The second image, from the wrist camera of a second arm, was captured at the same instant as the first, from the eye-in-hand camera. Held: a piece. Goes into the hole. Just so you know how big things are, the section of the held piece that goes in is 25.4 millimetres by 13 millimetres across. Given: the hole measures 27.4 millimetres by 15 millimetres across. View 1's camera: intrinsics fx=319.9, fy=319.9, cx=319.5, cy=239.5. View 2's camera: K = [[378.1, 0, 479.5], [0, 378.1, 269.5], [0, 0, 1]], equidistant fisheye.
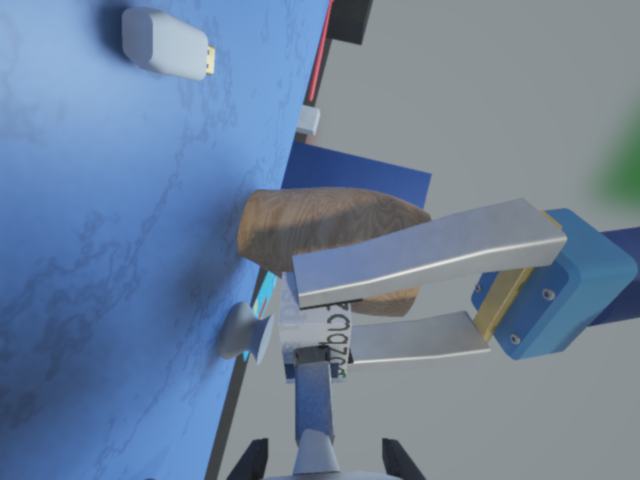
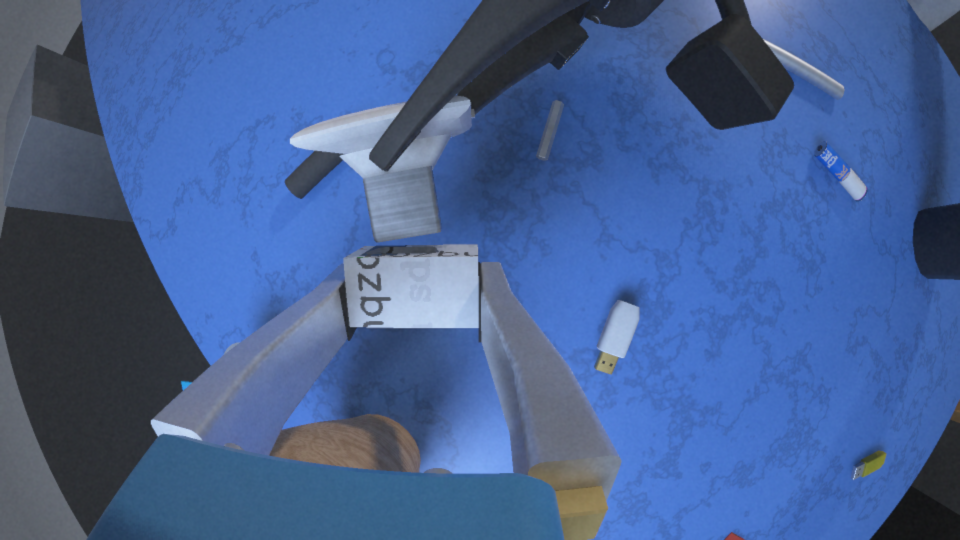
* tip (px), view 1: [312, 372]
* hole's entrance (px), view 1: [311, 362]
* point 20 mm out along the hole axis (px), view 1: [312, 414]
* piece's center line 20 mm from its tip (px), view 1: [314, 430]
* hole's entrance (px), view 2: [404, 250]
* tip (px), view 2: [410, 234]
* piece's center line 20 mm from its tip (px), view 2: [400, 181]
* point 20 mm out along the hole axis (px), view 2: [402, 196]
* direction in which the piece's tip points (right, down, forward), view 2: [0.15, 0.96, 0.25]
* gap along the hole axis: 6 mm
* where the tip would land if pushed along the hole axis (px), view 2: [410, 250]
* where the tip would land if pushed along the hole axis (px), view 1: [312, 359]

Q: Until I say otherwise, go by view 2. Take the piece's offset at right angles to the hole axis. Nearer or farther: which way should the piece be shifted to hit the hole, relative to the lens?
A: Farther

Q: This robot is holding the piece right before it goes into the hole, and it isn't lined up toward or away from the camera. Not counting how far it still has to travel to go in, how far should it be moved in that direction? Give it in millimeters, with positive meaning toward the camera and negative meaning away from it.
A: -1 mm

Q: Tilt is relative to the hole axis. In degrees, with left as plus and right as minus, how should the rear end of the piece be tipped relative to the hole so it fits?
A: -8°

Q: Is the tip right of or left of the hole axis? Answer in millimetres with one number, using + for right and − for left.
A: 3
